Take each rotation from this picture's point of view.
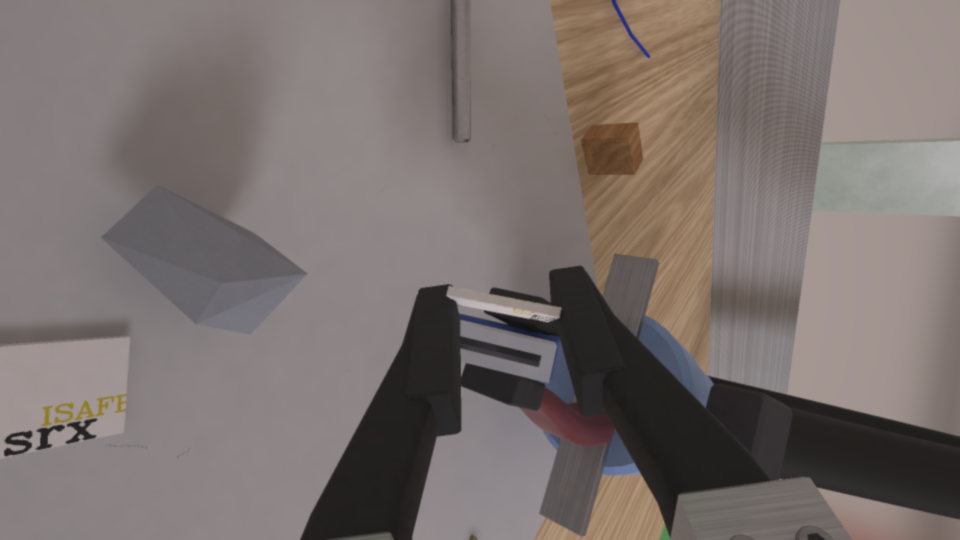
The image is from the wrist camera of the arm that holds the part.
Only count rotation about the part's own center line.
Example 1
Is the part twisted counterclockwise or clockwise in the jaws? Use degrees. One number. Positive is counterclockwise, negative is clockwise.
-19
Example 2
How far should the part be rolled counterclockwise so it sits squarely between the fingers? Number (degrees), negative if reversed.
19
